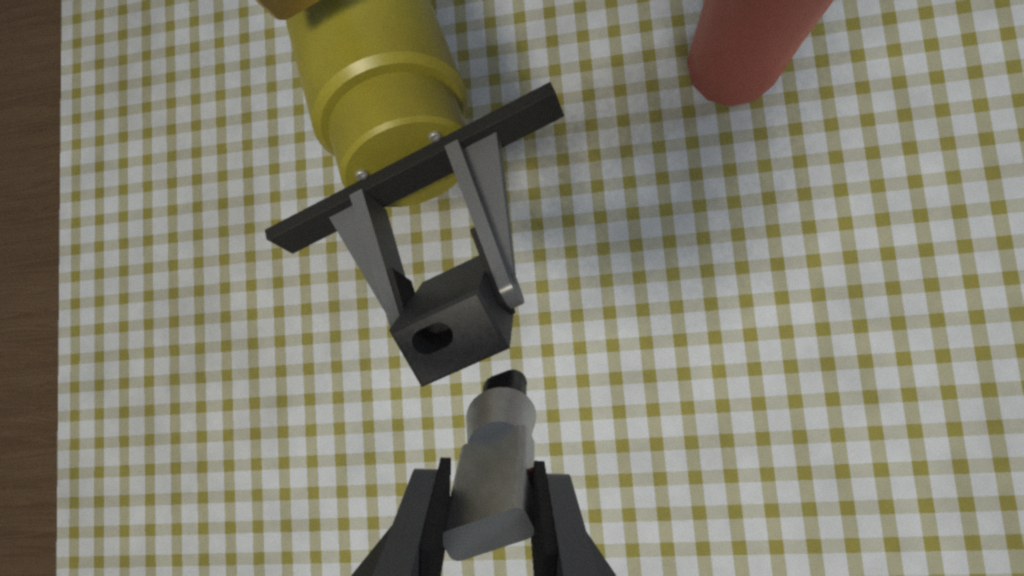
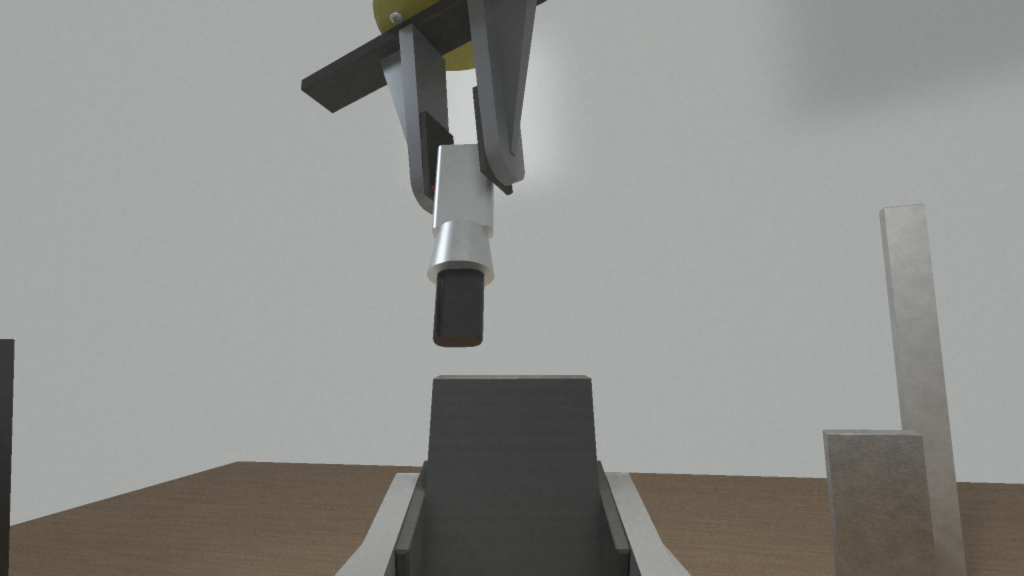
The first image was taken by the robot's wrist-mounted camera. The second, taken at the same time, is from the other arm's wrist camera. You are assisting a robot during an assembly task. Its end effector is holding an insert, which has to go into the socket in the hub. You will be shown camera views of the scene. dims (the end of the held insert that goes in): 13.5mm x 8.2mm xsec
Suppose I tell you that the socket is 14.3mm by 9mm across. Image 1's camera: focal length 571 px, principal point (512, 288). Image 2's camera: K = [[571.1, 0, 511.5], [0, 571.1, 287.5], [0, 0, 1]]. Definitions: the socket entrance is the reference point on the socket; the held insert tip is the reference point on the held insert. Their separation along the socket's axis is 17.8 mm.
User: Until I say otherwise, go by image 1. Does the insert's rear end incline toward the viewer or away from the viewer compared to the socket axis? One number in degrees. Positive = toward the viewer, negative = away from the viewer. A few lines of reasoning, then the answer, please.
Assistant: If it were straight, the insert would be seen about 26° from end-on
It's seen about 26° from end-on
Its rear end leans 26 - 26 = 0°
Answer: 0

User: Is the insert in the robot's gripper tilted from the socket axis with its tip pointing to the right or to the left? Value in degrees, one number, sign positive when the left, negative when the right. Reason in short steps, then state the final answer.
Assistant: Tip at (505, 384)
50 mm back along its center line: (492, 485)
If it were straight, that would be at (493, 486)
The difference has a component of 0.2 px to the left
At about 4.59 px/mm, that's 0.2 / 4.59 = 0.0 mm
Its rear end leans asin(0.0 / 50) = 0° that way
Answer: 0

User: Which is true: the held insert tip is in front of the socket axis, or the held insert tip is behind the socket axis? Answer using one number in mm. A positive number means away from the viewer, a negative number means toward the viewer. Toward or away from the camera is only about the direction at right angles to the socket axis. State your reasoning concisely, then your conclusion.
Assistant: Image 1: tip at (505, 384), socket at (432, 338)
Image 2: tip at (457, 341), socket at (532, 385)
Let g be the gap along the axis, d the offset away from image 1's camera, and s the offset to the right in image 1
s ≈ 25.9 mm
In image 1 it looks 3.3 mm out along the axis: 0.4 g + 0.9 d - 0.16 s = 3.3
In image 2 it looks 11.7 mm out along the axis: 0.95 g - 0.24 d - 0.2 s = 11.7
Solving: g = 17.9 mm, d = 0.3 mm
Answer: 0.3

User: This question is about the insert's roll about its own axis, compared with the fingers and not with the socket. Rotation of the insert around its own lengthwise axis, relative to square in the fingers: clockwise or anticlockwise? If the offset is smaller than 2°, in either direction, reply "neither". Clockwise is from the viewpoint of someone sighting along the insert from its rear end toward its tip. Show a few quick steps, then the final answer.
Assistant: Across its tip, its midline runs from (485, 391) to (524, 377)
Square in the fingers, that would run from (484, 382) to (526, 385)
So it's rolled about 26° anticlockwise
Answer: anticlockwise

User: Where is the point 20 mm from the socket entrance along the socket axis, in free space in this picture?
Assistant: (420, 363)

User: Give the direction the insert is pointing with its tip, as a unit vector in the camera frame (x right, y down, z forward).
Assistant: [0.04, -0.28, 0.96]

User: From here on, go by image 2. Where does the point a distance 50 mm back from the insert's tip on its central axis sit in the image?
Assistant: (464, 190)

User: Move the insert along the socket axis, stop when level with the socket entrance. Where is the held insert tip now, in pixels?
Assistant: (454, 407)

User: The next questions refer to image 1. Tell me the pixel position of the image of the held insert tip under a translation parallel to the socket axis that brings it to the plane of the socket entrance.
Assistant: (507, 360)

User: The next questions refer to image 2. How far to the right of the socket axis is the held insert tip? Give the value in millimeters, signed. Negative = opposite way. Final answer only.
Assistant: -18.4

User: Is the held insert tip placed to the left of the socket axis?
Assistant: yes
